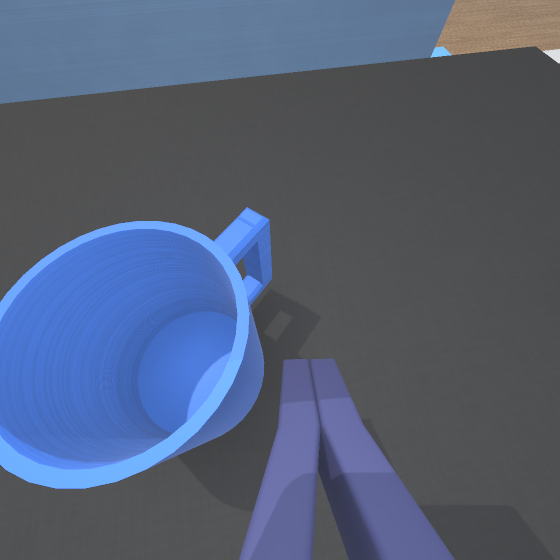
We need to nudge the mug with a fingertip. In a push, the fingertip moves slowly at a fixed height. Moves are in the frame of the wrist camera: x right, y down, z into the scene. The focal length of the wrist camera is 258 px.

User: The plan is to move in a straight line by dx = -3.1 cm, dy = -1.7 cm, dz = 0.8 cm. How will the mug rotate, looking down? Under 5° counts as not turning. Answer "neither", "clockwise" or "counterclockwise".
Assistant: counterclockwise
